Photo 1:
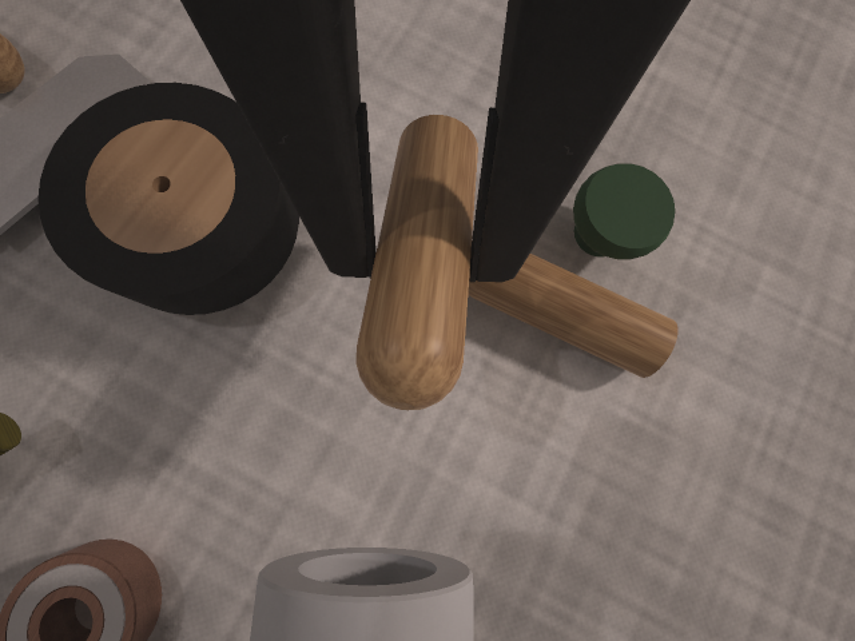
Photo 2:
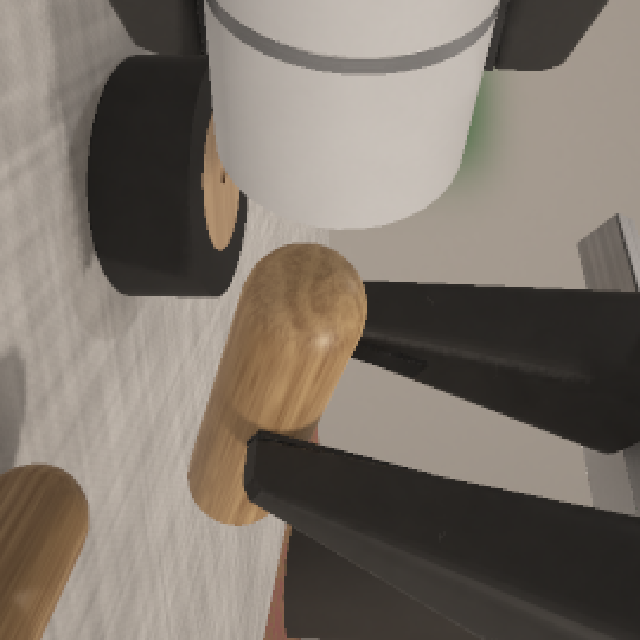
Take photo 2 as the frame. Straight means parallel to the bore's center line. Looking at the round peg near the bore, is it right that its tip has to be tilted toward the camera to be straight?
Yes

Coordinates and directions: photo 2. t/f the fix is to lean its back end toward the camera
false

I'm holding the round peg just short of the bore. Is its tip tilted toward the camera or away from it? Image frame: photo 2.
Away from the camera.

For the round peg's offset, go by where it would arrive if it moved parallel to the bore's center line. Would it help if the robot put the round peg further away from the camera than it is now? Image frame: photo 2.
Yes

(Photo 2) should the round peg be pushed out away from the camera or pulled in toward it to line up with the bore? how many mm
pushed out away from the camera, 3.4 mm

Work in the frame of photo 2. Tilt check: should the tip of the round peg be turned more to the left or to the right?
left

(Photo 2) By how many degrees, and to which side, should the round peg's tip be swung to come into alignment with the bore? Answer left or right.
12 degrees, left

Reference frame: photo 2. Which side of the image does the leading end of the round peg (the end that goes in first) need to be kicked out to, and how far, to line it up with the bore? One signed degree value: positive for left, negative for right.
12°

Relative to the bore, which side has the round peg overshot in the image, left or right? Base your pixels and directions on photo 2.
Left

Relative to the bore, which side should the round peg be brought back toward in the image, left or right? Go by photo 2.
Right
